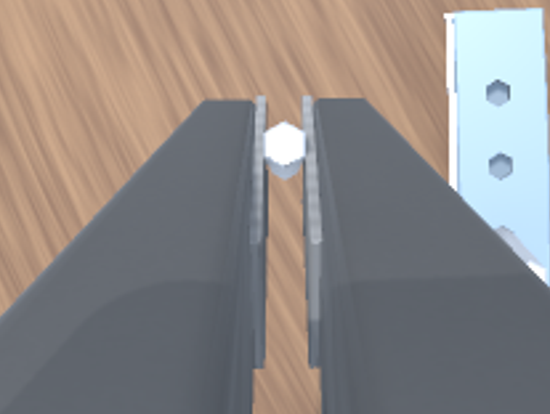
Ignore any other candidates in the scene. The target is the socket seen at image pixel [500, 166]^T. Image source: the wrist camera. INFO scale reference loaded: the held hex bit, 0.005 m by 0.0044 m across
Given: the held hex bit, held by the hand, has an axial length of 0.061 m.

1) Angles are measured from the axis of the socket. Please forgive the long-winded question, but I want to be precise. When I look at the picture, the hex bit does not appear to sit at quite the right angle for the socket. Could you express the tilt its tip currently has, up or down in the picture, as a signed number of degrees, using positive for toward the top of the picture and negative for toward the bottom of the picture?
-3°

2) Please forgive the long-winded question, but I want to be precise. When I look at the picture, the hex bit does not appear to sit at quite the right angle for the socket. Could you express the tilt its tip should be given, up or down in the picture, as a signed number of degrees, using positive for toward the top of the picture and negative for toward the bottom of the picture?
+3°

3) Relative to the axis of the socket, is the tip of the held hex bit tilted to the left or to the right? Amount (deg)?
Left, 10°

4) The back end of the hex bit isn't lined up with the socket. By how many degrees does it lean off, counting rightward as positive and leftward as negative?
+10°

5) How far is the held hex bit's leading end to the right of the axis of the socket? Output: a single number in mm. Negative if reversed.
-39

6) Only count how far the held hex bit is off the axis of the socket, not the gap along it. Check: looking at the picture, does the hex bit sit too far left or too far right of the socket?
Too far left
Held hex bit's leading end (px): (284, 165)
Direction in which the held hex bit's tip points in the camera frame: [0.01, 0.20, 0.98]
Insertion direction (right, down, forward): [0.18, 0.14, 0.97]
